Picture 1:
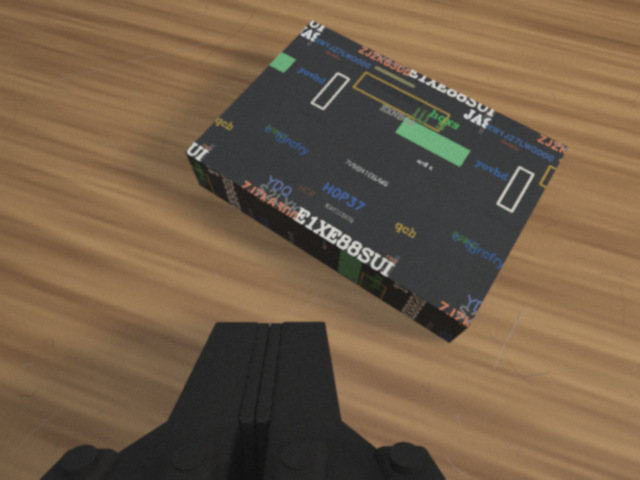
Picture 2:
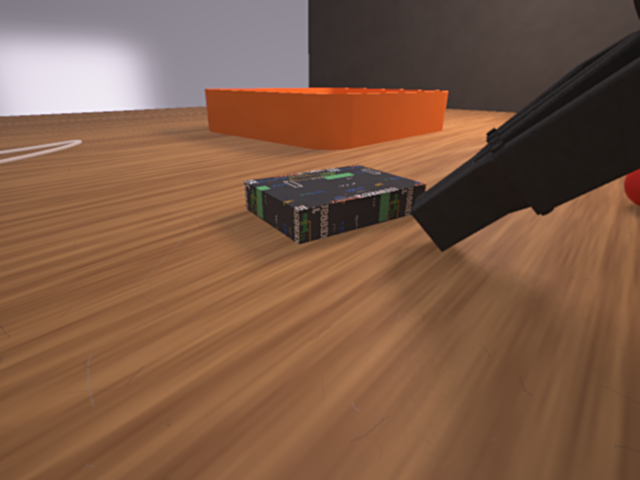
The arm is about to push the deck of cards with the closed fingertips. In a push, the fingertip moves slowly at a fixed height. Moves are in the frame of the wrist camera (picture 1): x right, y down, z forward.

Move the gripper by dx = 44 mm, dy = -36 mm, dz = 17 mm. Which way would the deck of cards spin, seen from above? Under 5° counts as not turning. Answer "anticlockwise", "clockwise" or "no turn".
anticlockwise

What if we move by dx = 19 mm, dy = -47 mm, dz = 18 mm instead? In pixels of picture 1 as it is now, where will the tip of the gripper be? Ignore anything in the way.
(350, 172)

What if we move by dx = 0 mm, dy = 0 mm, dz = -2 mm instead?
(270, 366)
